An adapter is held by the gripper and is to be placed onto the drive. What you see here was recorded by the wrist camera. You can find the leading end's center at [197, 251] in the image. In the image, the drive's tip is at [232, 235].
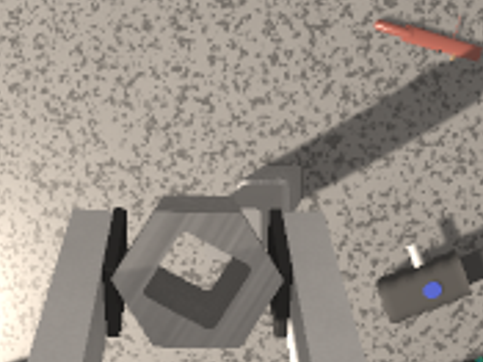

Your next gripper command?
Swing the adapter's back end 11° left, pivoting on its leading end. Roll it 30° counterclockwise, as seen from its back end. Move the adapter 3.6 mm right. Then guide it straight on.

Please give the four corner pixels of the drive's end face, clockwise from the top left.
[205, 208], [260, 209], [260, 261], [205, 259]

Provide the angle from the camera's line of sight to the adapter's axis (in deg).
10°

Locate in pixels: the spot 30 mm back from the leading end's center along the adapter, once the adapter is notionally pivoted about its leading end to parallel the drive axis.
[160, 282]

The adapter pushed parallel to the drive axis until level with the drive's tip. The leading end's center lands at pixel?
[217, 233]
